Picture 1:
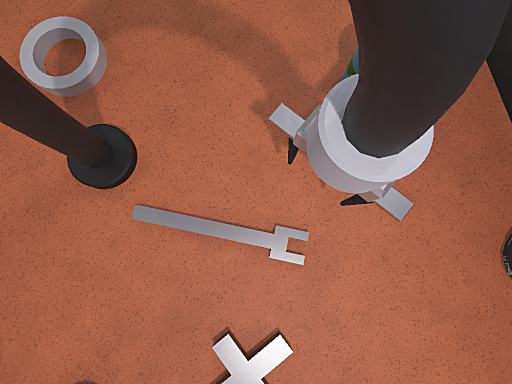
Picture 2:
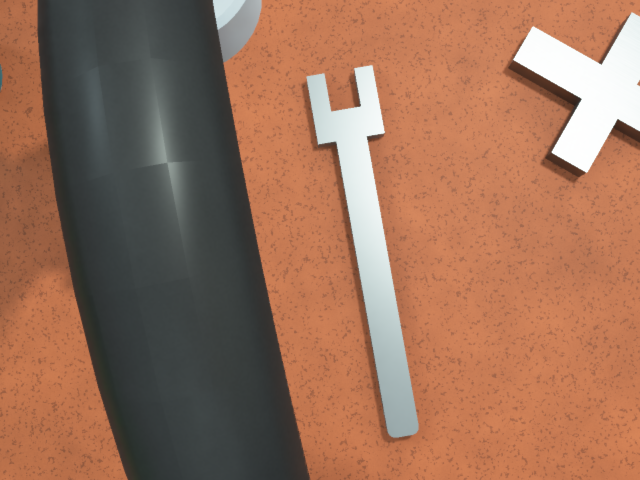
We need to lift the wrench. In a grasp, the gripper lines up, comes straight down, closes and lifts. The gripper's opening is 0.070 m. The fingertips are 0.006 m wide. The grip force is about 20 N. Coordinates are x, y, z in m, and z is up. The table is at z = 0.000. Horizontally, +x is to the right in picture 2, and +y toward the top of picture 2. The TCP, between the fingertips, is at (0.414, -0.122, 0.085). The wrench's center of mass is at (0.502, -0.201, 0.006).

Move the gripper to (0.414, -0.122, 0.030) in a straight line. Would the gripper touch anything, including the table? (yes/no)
no
